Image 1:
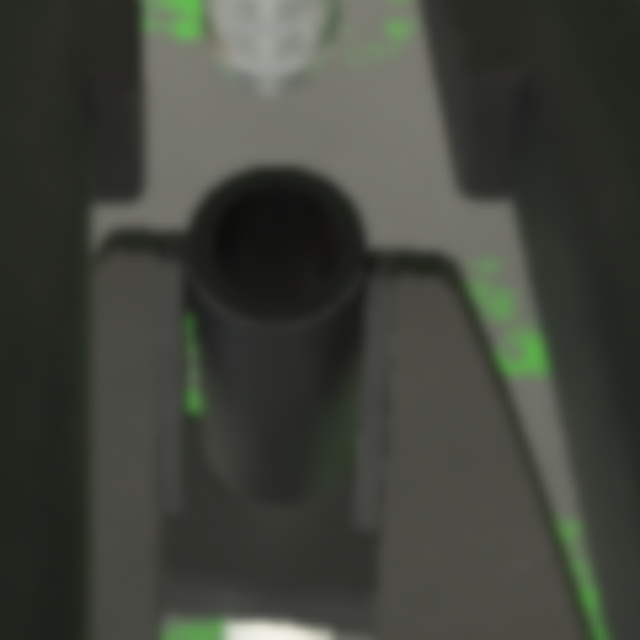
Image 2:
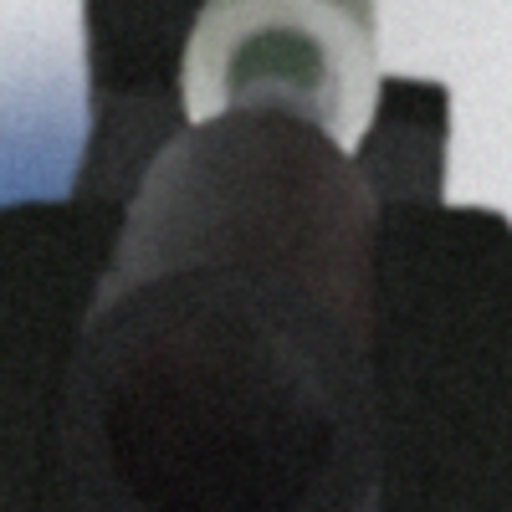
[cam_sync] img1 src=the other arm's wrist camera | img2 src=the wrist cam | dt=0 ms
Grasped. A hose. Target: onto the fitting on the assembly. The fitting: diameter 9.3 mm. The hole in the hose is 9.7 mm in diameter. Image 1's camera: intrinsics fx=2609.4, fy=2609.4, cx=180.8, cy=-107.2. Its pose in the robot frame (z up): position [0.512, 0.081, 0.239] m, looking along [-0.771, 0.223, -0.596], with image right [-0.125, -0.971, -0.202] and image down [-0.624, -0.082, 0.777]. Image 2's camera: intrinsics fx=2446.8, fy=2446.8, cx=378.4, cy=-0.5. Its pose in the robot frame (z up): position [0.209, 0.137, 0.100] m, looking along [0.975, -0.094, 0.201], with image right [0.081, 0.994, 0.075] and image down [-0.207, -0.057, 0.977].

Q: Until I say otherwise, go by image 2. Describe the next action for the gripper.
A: It's lined up and straight, so guide it straight on.

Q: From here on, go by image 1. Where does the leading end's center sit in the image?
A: (276, 243)

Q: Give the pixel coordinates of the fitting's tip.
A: (270, 48)

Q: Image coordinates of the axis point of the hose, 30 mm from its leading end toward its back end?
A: (281, 405)

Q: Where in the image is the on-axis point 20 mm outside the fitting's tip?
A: (275, 190)

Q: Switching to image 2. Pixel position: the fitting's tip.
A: (271, 129)

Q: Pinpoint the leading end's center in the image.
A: (255, 228)

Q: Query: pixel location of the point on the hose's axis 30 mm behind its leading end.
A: (226, 388)

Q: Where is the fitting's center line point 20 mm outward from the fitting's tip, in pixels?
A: (259, 195)

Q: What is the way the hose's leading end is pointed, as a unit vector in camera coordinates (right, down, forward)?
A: [-0.01, -0.15, 0.99]

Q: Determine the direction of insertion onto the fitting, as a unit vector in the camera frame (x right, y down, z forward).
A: [-0.01, -0.15, 0.99]

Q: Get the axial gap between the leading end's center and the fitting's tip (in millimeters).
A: 28 mm

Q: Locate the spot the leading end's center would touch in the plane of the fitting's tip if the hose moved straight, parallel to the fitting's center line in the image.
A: (273, 129)

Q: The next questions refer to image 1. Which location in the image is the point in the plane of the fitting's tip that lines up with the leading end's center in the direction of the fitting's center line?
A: (269, 48)

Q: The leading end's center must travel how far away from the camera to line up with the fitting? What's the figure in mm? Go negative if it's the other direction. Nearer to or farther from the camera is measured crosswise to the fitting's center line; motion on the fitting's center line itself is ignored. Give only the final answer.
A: 0
